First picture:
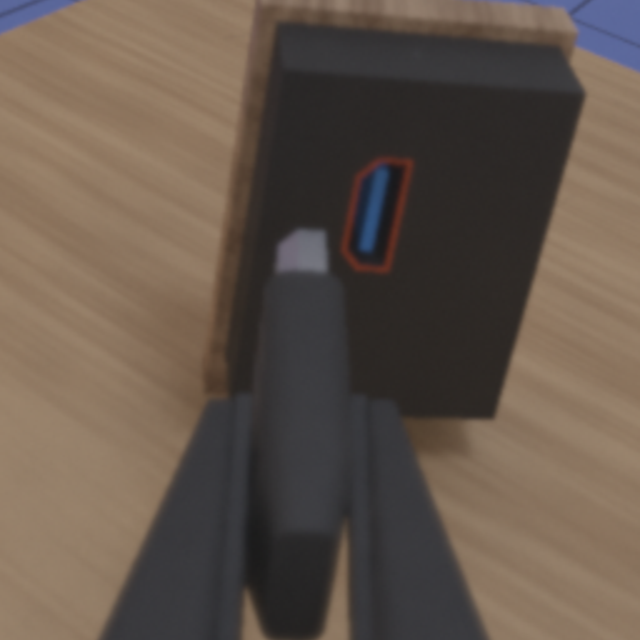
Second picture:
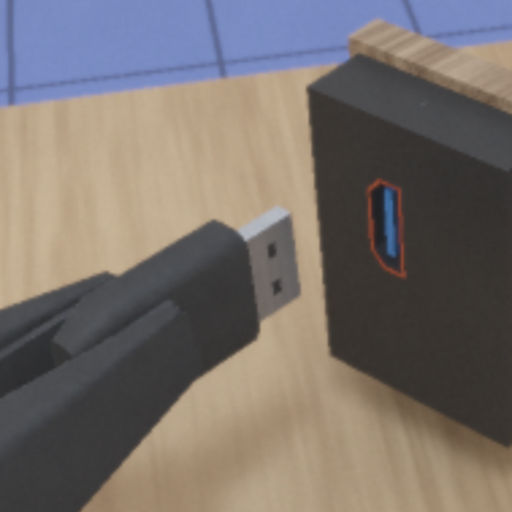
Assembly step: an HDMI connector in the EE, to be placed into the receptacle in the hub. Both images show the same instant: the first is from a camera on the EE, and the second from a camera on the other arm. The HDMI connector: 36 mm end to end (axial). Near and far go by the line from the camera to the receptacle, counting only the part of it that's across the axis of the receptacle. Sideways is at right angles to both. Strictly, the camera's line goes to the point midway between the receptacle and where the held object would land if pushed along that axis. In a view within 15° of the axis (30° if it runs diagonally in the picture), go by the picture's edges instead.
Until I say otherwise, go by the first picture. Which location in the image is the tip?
(295, 282)

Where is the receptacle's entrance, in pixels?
(374, 215)

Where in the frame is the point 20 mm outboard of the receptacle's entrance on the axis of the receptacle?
(403, 339)

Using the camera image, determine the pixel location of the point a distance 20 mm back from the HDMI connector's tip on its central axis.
(297, 428)

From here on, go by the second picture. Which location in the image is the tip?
(286, 247)

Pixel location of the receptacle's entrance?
(385, 226)

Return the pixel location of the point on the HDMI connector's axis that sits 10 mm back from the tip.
(231, 282)

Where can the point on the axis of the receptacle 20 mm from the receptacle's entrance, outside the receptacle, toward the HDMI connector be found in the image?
(287, 301)

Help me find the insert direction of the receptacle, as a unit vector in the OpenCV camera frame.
[0.58, -0.46, 0.67]

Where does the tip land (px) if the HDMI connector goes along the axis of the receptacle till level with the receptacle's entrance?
(334, 213)

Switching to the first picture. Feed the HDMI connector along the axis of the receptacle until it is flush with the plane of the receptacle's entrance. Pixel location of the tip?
(288, 224)

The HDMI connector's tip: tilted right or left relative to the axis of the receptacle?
Right

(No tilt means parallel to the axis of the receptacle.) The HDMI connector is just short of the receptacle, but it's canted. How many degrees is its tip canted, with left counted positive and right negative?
-4°

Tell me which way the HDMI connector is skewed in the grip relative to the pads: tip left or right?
Left

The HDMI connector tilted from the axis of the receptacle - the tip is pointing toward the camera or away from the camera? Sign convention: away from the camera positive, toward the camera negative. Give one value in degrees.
1

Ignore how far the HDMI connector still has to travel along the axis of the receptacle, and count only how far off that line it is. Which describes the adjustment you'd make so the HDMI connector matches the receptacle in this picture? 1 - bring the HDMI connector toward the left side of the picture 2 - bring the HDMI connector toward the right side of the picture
2

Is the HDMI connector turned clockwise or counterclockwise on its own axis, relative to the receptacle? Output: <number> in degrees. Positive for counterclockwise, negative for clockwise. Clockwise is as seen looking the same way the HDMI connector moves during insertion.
2

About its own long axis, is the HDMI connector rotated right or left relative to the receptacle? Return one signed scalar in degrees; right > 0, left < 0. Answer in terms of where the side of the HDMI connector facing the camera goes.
-2

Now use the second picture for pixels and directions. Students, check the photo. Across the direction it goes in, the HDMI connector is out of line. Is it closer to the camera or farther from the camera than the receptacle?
Farther

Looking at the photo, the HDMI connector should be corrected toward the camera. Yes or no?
Yes
